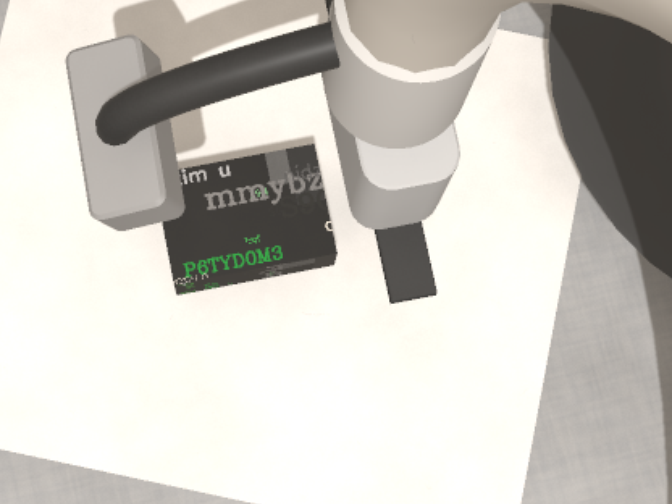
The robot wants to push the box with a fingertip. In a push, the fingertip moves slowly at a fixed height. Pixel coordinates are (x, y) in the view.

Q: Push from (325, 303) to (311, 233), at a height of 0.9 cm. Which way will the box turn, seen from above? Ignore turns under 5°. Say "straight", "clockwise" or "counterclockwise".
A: counterclockwise

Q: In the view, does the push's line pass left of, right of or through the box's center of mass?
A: Right of it

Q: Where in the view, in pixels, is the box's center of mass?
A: (244, 220)

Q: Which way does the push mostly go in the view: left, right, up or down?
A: up
